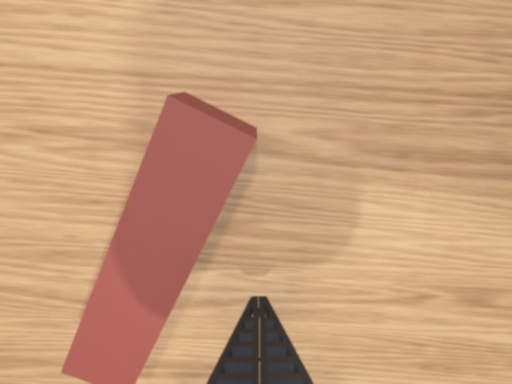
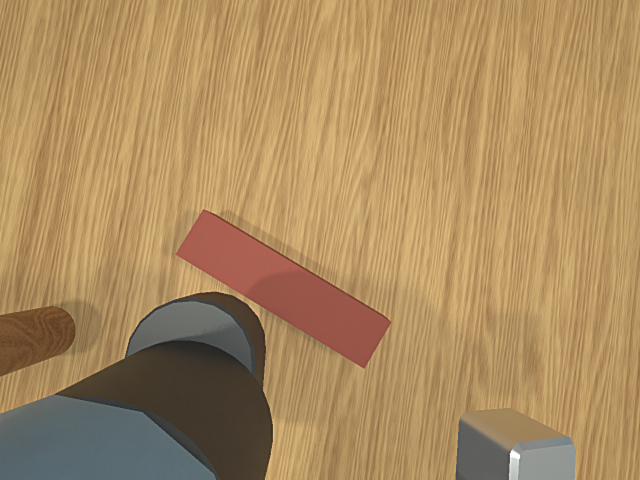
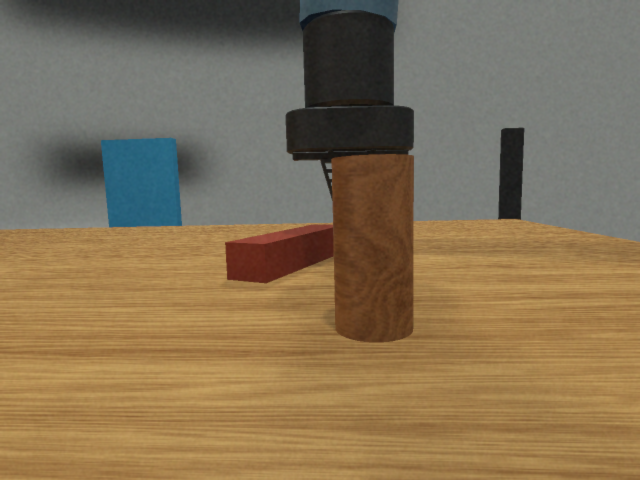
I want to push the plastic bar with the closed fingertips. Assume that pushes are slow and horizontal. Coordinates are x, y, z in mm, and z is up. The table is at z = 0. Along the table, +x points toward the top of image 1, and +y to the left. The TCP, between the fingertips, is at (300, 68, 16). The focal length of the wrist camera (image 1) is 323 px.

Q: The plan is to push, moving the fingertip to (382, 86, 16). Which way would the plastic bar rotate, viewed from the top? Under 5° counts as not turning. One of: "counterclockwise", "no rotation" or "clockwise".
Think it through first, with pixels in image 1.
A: The push goes from (258, 300) to (218, 139).
In image 1, it goes mostly up.
The center of mass is at (154, 254).
The push's line passes right of the center of mass.
Pushing up, right of the center of mass, turns it counterclockwise.
Answer: counterclockwise
